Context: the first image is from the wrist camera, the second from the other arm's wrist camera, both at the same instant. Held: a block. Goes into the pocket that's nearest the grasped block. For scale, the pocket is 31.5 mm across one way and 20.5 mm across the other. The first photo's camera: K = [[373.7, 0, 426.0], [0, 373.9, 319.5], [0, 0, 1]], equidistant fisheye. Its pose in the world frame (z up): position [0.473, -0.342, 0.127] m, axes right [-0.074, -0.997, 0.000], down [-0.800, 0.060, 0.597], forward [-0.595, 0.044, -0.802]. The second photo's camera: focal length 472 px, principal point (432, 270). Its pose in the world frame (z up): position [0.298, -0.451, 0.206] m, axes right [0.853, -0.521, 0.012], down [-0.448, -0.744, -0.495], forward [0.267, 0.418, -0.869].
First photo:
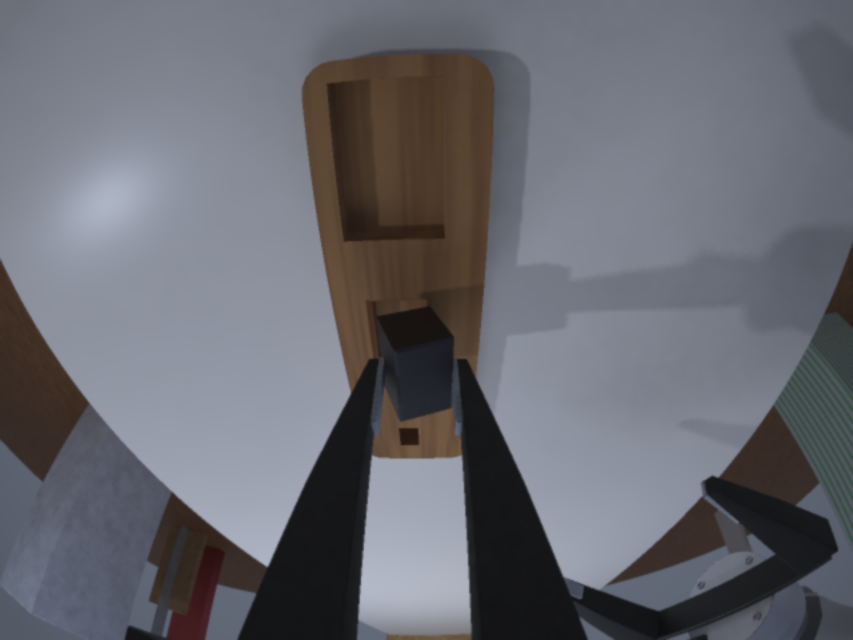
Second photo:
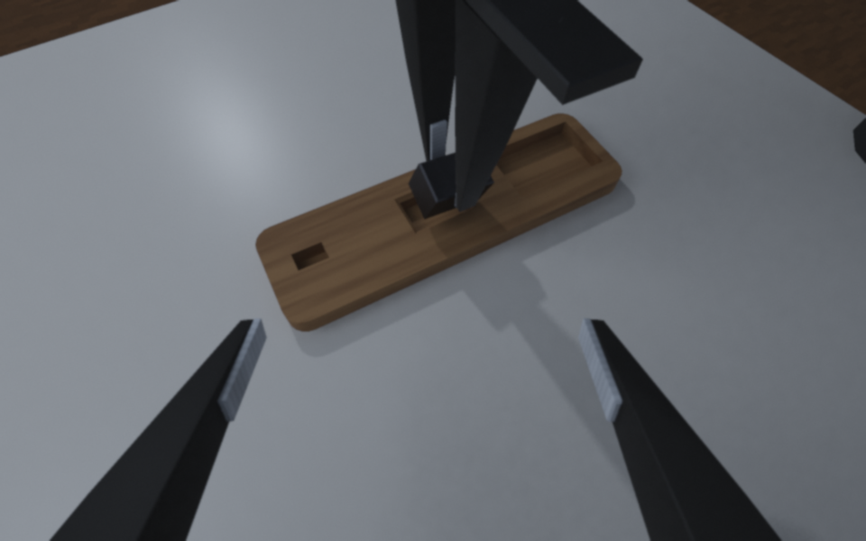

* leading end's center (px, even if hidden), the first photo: (405, 345)
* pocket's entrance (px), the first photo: (400, 336)
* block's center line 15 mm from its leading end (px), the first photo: (418, 368)
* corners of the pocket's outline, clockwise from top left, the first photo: (371, 303), (425, 303), (426, 364), (379, 364)
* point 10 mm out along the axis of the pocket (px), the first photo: (399, 352)
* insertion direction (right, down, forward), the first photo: [0.00, -0.60, 0.80]
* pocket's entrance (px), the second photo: (435, 203)
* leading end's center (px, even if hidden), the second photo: (443, 192)
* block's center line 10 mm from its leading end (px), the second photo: (449, 184)
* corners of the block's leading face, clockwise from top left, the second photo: (409, 185), (460, 168), (475, 200), (424, 218)
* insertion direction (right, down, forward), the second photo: [-0.01, 0.50, 0.87]
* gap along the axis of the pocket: 9 mm
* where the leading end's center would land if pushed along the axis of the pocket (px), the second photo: (442, 204)
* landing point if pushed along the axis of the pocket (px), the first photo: (406, 330)
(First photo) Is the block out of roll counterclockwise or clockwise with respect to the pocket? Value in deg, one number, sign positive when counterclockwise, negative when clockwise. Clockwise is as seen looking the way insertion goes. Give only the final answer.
-1
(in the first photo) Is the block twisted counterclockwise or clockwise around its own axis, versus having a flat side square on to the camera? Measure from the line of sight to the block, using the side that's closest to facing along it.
clockwise
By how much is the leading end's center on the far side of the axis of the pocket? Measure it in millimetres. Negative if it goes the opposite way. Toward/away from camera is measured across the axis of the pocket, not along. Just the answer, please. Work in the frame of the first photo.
-3
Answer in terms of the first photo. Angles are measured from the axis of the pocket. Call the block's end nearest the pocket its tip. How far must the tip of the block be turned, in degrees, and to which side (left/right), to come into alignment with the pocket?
19 degrees, right
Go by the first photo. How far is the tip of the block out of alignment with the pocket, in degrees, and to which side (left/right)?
19 degrees, left
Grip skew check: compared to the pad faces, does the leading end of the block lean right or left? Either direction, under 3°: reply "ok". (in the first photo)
left
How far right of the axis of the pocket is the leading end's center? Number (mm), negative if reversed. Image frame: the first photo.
+2
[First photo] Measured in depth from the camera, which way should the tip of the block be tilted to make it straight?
Toward the camera
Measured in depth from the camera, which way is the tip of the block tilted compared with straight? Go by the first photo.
Away from the camera
